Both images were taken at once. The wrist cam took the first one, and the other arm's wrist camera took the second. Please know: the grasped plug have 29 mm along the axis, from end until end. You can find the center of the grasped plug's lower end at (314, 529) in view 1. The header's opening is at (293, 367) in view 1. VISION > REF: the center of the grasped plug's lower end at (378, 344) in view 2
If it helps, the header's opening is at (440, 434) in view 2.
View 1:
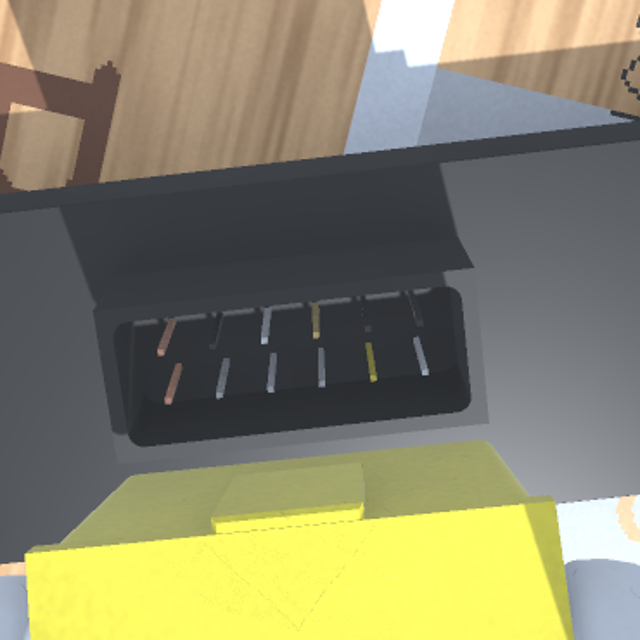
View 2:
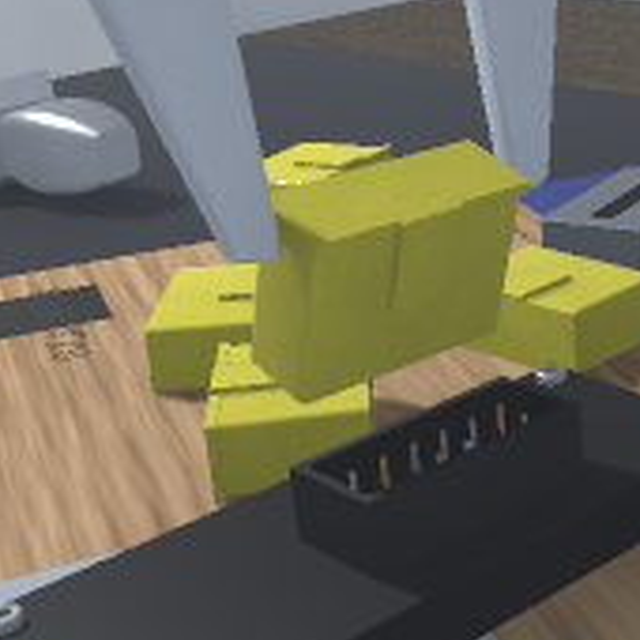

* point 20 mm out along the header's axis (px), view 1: (289, 455)
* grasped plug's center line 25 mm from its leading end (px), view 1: (301, 615)
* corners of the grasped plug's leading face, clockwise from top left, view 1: (122, 475), (493, 437), (511, 584), (133, 621)
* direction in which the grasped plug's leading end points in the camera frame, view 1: [0.04, 0.14, 0.99]
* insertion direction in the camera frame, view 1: [0.00, -0.16, 0.99]
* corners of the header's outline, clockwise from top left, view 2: (306, 466), (501, 381), (564, 404), (368, 496)
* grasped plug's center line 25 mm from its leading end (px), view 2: (395, 209)
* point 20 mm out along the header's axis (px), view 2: (429, 315)
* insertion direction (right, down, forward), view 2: [0.03, 0.94, 0.33]
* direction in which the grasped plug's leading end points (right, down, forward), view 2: [-0.20, 0.84, 0.50]
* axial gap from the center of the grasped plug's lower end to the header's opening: 1.24 cm
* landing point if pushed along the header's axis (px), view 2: (385, 415)
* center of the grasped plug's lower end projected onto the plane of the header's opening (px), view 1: (313, 468)

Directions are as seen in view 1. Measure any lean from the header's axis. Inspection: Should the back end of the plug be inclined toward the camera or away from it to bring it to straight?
The back end should be inclined 17° away from the camera.

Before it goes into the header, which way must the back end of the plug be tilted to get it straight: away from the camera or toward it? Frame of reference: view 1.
The back end must be tilted 17° away from the camera.

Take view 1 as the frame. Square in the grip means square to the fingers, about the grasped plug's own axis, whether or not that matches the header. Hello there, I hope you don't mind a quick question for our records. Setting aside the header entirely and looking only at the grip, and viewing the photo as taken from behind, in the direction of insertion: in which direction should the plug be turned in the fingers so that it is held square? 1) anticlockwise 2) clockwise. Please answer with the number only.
2

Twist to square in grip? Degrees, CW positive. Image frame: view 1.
+4°

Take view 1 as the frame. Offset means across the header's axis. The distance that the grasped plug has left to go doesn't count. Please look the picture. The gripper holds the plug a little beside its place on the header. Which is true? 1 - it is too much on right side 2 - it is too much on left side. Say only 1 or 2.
1

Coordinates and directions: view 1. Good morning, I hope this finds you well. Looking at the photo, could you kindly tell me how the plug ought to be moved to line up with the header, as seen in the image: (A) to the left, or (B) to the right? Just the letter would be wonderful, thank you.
A

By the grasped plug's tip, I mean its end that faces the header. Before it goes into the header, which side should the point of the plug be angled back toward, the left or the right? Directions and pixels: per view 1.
It should be angled back toward the left.

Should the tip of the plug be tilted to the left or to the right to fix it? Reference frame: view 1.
The tip should be tilted to the left.

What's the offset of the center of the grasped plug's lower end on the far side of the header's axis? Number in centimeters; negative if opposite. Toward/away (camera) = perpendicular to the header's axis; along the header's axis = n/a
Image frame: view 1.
1.22

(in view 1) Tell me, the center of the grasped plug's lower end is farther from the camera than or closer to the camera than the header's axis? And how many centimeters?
farther, 1.22 cm
